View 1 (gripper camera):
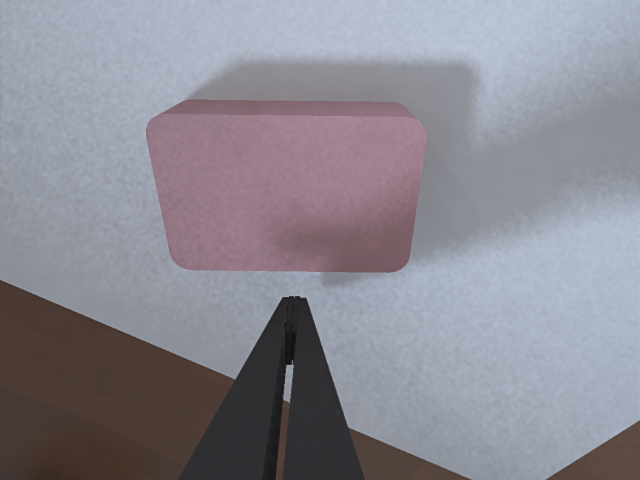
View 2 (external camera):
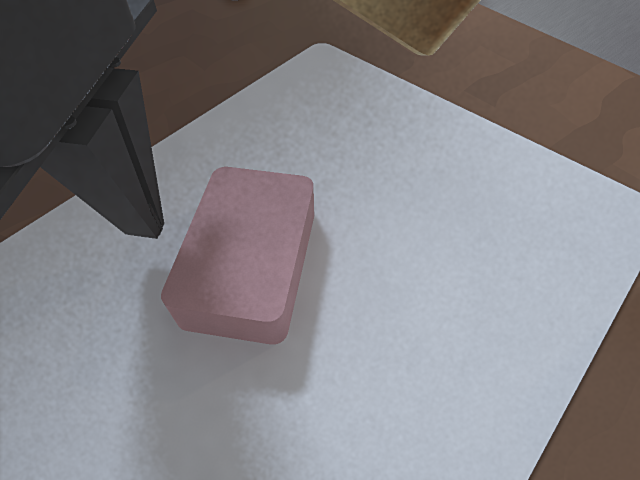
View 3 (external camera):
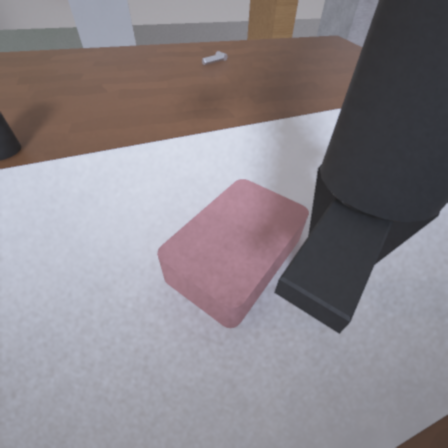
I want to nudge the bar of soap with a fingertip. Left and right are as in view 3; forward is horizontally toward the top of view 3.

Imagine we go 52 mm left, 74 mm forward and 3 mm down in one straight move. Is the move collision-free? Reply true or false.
false
